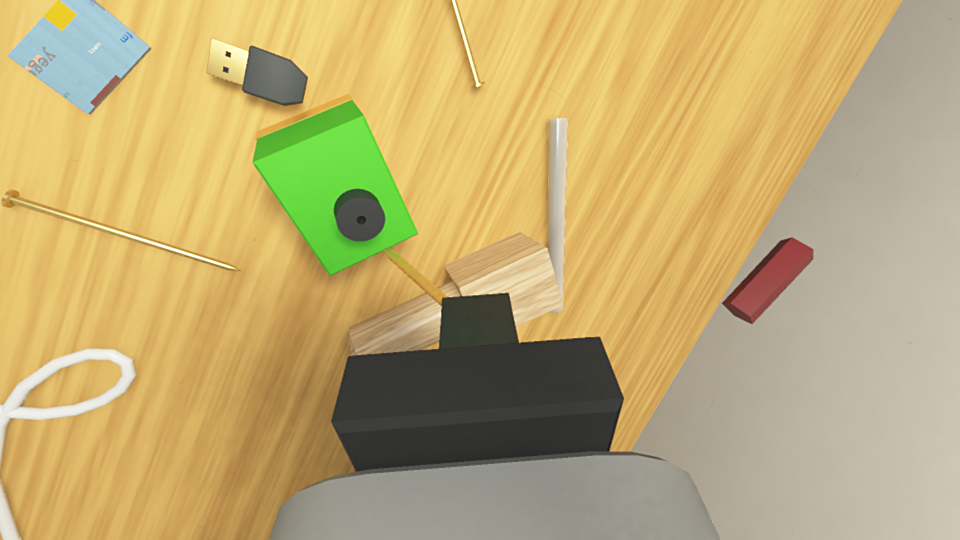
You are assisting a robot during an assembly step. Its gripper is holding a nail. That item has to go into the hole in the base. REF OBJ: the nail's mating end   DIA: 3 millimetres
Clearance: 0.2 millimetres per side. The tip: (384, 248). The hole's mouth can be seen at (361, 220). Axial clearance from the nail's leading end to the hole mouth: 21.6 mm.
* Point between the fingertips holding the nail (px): (477, 320)
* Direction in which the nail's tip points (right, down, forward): [-0.62, -0.45, 0.64]
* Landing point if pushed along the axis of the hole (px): (372, 220)

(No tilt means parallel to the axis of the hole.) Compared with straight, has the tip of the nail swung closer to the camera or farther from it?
closer

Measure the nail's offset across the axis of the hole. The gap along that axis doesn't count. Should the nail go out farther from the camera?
No

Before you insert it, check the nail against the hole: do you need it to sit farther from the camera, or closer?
Closer
